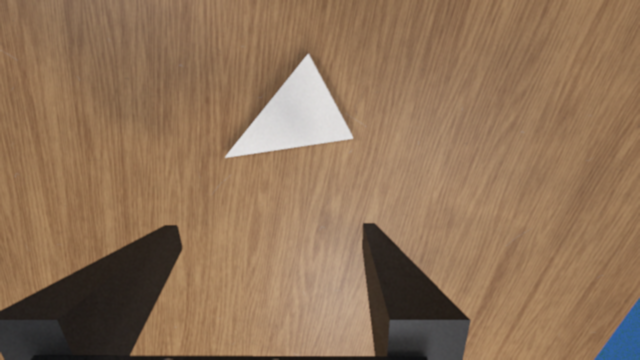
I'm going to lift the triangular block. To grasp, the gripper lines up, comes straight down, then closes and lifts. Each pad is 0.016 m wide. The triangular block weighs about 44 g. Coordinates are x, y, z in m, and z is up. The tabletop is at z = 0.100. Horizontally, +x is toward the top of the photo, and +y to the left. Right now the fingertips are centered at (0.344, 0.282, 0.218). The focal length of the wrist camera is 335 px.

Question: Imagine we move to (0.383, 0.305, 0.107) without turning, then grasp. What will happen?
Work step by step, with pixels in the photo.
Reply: Open fingertips: (199, 123) and (324, 121)
Their height above the table: 0.007 m
Way in: a finger hits the triangular block at (331, 114).
Answer: A finger hits the triangular block on the way in.

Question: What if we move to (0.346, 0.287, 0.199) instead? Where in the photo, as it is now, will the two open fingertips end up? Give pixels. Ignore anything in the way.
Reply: (183, 218) and (350, 216)

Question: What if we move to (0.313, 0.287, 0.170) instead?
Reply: (206, 237) and (347, 236)
